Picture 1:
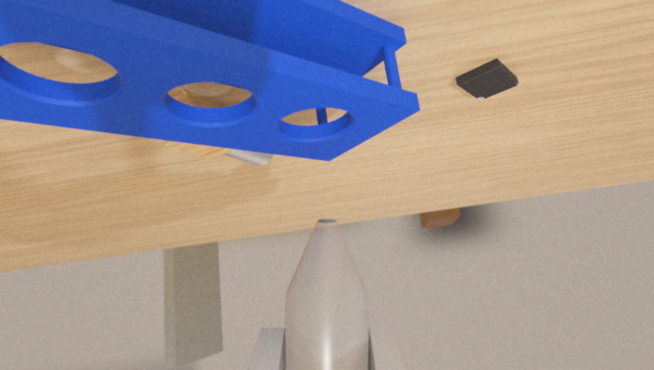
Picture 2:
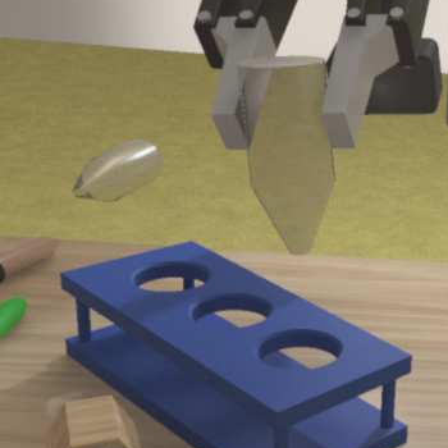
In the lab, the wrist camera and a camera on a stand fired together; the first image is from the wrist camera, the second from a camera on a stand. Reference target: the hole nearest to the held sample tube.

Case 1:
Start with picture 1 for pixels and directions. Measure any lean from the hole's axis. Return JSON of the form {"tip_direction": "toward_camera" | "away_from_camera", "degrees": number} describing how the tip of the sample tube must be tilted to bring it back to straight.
{"tip_direction": "toward_camera", "degrees": 2}

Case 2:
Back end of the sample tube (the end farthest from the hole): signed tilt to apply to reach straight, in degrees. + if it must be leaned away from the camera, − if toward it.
2°

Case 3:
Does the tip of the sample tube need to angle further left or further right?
Further left

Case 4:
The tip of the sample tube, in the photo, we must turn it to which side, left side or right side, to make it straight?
left
